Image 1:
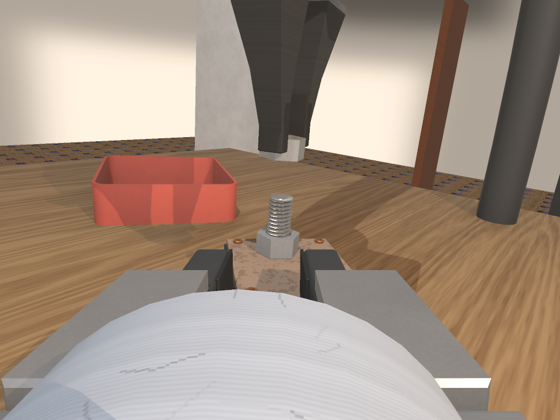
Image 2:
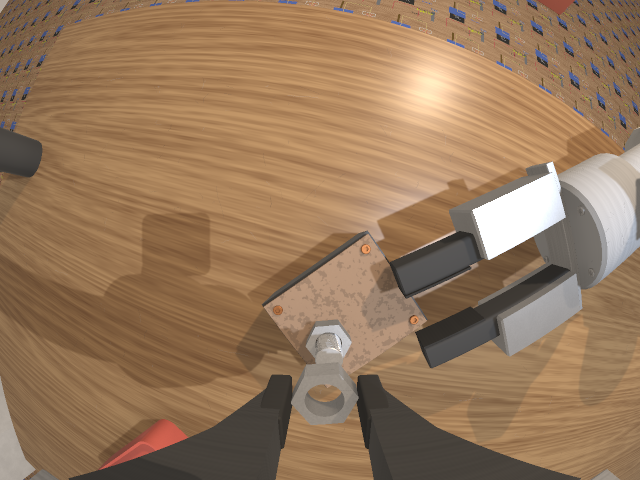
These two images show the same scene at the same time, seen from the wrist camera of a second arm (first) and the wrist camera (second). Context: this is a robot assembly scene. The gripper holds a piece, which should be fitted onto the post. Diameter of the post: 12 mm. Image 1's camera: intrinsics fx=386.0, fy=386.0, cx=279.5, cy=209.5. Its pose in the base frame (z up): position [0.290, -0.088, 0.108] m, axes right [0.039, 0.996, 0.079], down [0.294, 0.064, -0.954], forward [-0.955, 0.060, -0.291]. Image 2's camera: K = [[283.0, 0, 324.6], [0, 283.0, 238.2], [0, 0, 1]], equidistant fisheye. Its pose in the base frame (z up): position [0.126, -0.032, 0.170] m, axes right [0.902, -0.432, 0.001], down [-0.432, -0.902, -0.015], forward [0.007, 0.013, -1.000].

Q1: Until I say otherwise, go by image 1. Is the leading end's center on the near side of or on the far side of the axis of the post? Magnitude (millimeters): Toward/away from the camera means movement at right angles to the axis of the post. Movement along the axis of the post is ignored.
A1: Far side, 2.7 mm

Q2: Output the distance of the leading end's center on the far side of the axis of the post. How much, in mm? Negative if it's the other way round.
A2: 2.7

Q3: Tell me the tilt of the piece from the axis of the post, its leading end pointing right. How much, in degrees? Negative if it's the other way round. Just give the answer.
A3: -1.2

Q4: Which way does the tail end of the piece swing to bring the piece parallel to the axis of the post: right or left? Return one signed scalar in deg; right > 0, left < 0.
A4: -1.2

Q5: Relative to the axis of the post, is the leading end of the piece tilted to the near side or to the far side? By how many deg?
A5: Far side, 0.4°

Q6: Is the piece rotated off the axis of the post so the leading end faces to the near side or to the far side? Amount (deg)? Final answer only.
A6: Far side, 0.4°
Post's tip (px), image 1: (281, 196)
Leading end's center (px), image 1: (281, 157)
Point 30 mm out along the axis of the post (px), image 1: (286, 134)
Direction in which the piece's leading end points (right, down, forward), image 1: [-0.10, 0.95, 0.30]
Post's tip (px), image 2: (329, 360)
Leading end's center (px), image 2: (324, 386)
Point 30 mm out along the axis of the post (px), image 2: (330, 397)
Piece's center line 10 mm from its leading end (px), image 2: (324, 400)
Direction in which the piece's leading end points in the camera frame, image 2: [0.00, 0.04, 1.00]
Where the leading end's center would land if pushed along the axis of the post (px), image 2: (324, 365)
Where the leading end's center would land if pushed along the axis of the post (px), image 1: (278, 194)

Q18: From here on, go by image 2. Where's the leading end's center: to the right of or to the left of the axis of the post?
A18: Left

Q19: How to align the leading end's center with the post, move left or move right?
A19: Right

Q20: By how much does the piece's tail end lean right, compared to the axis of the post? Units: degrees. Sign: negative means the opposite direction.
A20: 0.0
